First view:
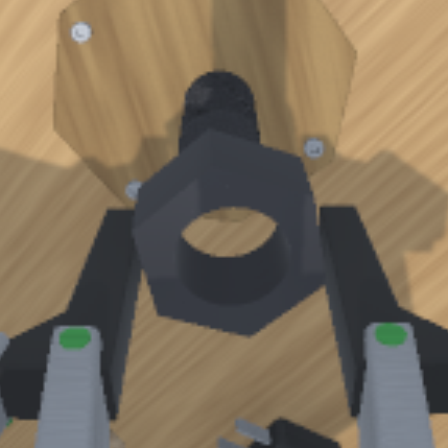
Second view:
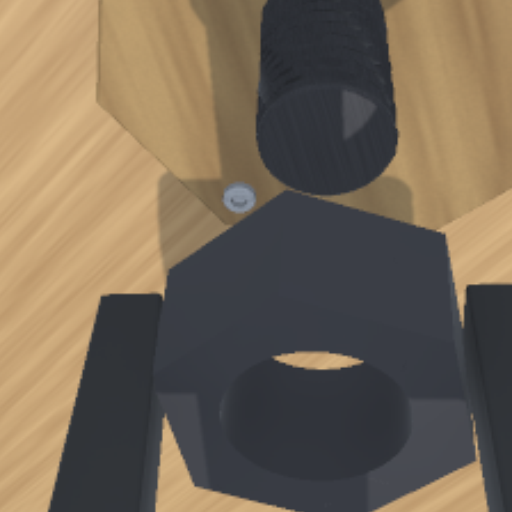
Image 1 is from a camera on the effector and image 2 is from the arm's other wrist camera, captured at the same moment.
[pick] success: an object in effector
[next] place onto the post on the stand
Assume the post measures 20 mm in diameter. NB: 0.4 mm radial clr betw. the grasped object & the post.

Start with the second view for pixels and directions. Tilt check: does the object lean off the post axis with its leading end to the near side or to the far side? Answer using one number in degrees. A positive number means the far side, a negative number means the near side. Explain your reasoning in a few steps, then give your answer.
Leading end at [319, 308]
10 mm back along its center line: [317, 371]
If it were straight, that would be at [320, 371]
The difference has a component of 0.2 px to the far side
At about 6.21 px/mm, that's 0.2 / 6.21 = 0.0 mm
Its rear end leans asin(0.0 / 10) = 0° that way
Answer: 0
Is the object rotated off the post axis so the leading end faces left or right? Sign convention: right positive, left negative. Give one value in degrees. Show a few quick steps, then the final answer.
Leading end at [319, 308]
10 mm back along its center line: [317, 371]
If it were straight, that would be at [320, 371]
The difference has a component of 3.3 px left
At about 8.96 px/mm, that's 3.3 / 8.96 = 0.4 mm
Its rear end leans asin(0.4 / 10) = 2° that way, so its leading end points right
Answer: +2
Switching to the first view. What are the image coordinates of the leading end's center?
[227, 212]
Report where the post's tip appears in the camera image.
[219, 149]
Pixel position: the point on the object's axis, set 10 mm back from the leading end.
[230, 238]
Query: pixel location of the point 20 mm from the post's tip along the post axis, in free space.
[220, 187]
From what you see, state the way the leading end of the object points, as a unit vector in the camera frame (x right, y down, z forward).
[-0.07, -0.54, 0.84]
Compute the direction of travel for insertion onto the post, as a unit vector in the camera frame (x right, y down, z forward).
[-0.03, -0.54, 0.84]
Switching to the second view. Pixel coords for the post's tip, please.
[326, 143]
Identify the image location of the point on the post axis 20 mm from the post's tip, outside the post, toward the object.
[329, 239]
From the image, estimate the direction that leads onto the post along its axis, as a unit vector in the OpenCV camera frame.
[0.04, -0.63, 0.78]
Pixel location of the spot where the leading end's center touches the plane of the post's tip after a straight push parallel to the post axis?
[316, 146]
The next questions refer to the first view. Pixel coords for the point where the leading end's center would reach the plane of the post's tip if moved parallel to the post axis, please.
[225, 147]
